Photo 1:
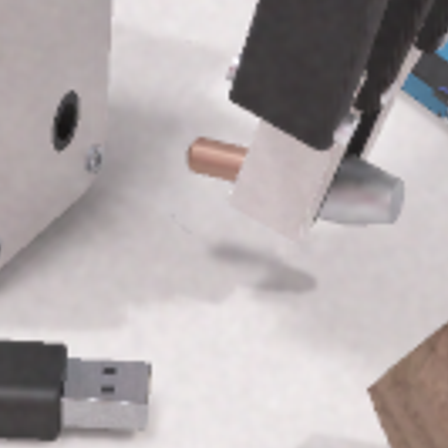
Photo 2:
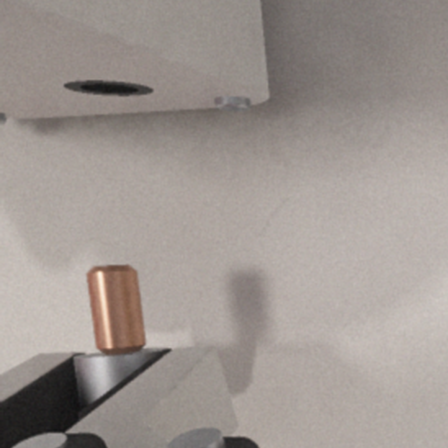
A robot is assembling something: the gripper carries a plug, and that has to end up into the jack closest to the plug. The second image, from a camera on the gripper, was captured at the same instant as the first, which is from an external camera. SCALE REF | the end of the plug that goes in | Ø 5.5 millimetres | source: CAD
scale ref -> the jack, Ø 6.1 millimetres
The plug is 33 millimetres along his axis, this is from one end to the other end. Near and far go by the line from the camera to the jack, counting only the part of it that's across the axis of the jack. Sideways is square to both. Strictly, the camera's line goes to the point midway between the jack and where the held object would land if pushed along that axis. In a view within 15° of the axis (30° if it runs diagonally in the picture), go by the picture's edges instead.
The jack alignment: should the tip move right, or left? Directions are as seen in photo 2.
Right
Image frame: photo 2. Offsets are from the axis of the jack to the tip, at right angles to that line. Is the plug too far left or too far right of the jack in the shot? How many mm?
Left, 2.0 mm
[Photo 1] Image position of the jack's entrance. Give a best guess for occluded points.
[65, 121]
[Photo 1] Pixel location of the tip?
[191, 153]
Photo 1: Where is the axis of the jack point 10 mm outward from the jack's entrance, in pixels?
[126, 135]
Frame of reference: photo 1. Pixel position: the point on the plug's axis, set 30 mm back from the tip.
[379, 197]
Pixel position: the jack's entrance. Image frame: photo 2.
[109, 88]
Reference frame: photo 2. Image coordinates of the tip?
[111, 265]
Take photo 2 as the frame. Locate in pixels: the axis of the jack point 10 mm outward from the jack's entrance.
[119, 170]
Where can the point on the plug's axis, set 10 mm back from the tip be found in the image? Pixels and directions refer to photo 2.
[121, 344]
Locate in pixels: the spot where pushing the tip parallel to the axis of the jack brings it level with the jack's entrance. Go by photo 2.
[90, 88]
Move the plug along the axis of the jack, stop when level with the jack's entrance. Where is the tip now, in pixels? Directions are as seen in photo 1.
[60, 122]
